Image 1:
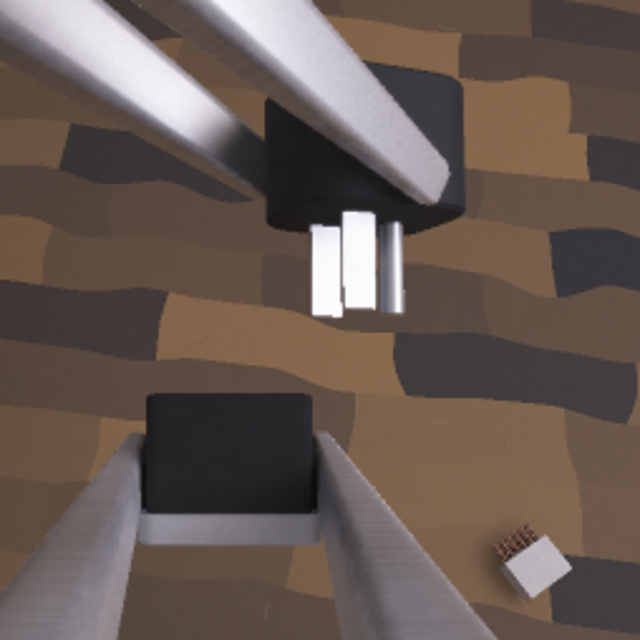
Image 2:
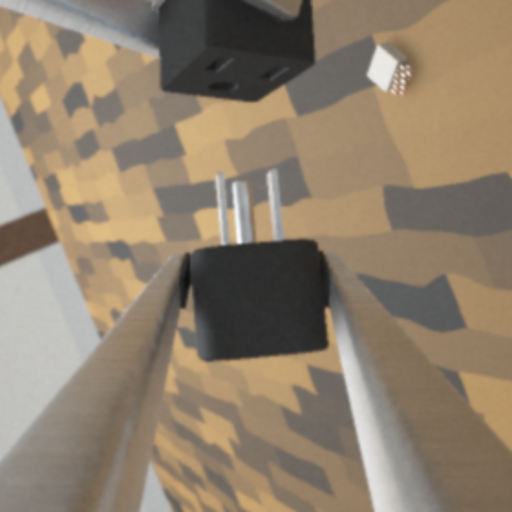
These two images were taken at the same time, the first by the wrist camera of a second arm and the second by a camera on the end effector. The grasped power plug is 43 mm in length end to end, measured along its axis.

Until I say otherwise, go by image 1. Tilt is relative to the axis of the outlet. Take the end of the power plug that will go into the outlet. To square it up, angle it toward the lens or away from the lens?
Away from the lens
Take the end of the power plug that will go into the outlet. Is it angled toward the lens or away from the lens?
Toward the lens
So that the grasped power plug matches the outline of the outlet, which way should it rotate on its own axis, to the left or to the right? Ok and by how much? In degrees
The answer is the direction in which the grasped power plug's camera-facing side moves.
left, 22 deg
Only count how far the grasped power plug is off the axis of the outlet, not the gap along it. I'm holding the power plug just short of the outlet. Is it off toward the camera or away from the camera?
It's off away from the camera.
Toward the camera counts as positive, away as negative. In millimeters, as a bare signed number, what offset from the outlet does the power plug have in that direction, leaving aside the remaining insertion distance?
-16.6
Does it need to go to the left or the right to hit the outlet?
left
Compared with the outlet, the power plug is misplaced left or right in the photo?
Right
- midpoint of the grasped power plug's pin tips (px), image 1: (365, 315)
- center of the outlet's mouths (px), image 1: (229, 393)
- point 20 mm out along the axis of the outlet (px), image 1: (229, 279)
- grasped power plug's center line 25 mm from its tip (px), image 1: (363, 185)
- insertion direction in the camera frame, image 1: [0.00, 1.00, -0.02]
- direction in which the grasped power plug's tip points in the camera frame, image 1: [0.01, 1.00, -0.07]
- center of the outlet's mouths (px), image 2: (235, 78)
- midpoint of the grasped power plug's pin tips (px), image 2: (243, 176)
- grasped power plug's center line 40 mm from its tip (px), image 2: (259, 339)
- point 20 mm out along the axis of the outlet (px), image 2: (238, 170)
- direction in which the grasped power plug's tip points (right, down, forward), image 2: [-0.09, -0.98, 0.16]
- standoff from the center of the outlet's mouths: 0.0147 m
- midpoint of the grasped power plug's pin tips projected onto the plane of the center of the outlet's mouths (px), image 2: (241, 120)
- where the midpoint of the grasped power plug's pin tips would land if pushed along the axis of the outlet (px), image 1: (365, 392)
